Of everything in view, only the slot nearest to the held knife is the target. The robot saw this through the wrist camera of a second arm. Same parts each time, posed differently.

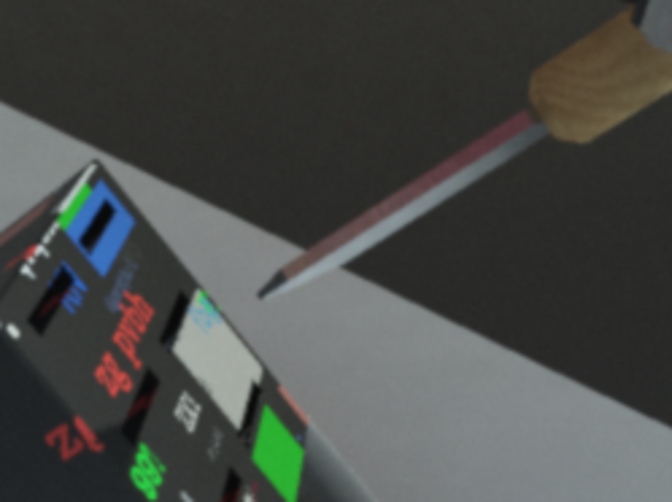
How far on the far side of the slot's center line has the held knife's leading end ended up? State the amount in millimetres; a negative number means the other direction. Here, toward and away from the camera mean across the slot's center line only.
-1

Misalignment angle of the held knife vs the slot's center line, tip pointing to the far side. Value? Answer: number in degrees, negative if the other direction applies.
+5

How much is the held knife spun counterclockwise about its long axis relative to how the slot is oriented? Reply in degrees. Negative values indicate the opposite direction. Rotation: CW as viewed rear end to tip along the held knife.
-20

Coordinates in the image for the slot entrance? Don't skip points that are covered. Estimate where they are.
x=141, y=405

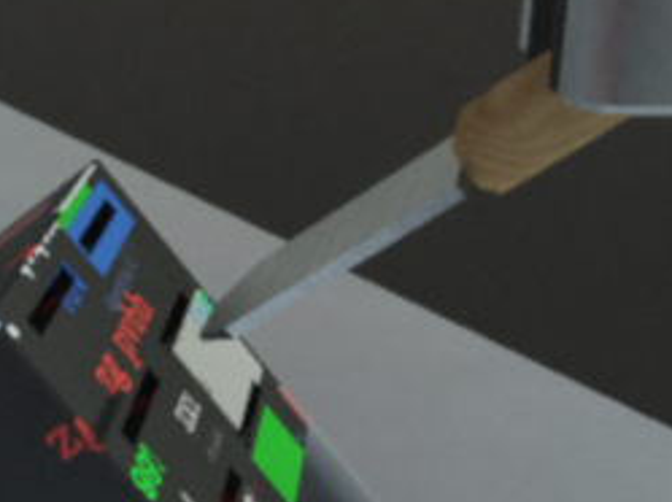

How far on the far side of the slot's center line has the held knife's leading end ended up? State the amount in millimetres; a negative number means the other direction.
-1

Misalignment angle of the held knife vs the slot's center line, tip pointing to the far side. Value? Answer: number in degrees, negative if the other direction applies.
+8

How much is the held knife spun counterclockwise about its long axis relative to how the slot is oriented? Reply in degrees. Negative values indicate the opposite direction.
0

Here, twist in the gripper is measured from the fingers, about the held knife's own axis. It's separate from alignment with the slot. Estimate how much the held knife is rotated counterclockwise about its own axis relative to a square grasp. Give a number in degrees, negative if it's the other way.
0

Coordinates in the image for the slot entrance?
x=141, y=405

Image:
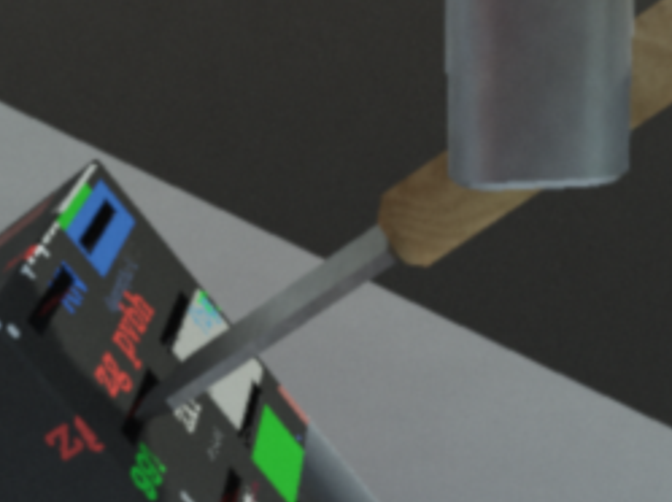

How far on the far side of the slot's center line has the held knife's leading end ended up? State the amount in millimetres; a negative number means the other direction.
-2

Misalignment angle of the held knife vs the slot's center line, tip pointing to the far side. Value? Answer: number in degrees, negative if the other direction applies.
-4

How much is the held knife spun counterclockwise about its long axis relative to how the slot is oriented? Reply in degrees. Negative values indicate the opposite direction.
-5

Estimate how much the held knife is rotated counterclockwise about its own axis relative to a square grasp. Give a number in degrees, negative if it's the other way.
0

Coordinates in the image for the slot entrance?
x=141, y=405

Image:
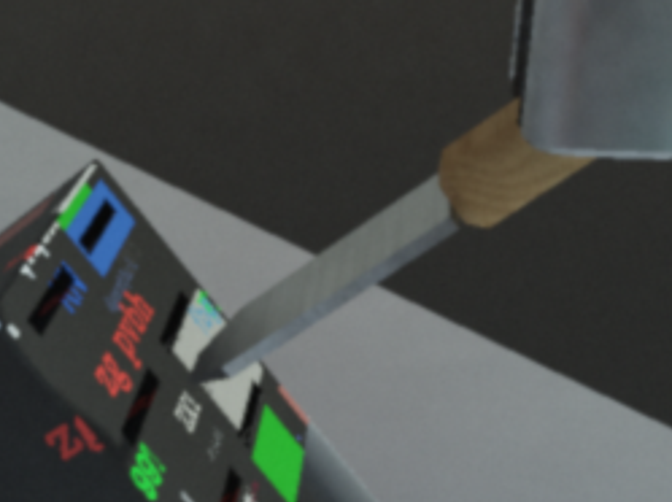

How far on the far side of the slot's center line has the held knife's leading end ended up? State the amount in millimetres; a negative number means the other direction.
0

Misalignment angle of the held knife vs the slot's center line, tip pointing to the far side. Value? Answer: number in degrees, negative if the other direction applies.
0

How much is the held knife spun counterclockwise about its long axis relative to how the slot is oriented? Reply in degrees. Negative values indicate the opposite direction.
0

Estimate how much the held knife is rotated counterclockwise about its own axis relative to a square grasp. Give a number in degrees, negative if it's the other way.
0

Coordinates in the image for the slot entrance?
x=141, y=405
